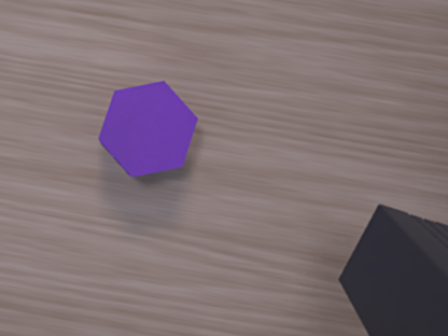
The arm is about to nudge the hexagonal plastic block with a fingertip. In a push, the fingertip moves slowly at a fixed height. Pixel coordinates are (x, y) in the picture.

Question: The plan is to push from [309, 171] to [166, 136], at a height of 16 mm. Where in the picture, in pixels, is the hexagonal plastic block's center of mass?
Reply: [145, 131]

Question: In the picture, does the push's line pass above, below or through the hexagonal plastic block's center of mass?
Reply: Through it

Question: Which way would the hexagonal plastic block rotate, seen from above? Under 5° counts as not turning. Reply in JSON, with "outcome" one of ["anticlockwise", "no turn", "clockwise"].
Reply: {"outcome": "no turn"}
